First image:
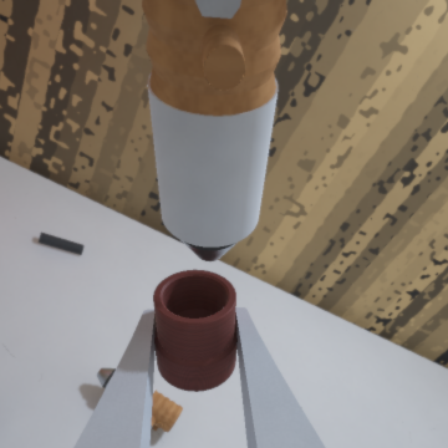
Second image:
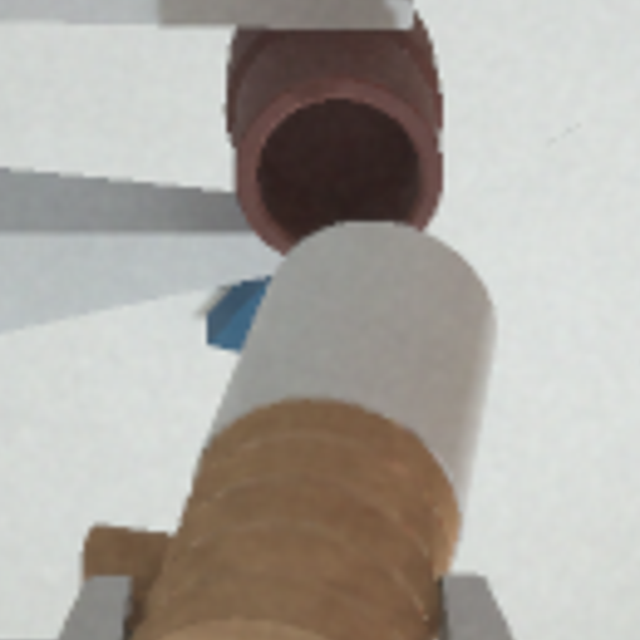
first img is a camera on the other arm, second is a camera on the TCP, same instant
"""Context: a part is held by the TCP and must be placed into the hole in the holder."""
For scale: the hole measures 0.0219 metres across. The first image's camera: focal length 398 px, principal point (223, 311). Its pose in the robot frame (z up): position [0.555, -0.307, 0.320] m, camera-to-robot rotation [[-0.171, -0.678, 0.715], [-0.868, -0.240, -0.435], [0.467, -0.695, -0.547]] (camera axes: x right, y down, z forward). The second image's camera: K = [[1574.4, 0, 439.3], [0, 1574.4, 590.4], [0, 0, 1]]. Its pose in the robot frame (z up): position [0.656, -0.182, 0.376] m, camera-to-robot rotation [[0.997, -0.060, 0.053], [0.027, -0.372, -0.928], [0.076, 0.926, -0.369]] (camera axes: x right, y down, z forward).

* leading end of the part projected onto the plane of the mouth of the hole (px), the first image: (209, 279)
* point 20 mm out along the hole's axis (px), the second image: (344, 255)
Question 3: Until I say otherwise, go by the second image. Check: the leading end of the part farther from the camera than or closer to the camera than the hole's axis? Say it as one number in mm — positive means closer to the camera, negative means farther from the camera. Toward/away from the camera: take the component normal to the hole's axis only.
-6
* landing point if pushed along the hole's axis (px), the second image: (394, 216)
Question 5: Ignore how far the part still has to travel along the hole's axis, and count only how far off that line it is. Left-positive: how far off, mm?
-7 mm
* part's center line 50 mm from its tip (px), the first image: (212, 98)
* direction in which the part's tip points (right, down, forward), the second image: [0.12, -0.65, 0.75]
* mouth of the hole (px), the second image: (339, 179)
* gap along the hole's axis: 12 mm
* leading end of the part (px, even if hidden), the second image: (399, 260)
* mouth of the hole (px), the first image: (195, 294)
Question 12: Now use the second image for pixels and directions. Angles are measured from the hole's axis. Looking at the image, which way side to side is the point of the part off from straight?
Right
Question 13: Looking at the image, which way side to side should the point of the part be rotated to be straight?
Left
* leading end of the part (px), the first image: (209, 251)
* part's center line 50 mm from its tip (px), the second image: (333, 490)
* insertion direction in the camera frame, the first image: [-0.03, 0.73, 0.68]
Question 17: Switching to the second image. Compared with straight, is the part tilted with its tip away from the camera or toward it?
It's tilted with its tip away from the camera.
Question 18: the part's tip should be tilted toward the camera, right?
yes
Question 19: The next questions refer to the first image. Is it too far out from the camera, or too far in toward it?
Too far out from the camera, 8 mm.
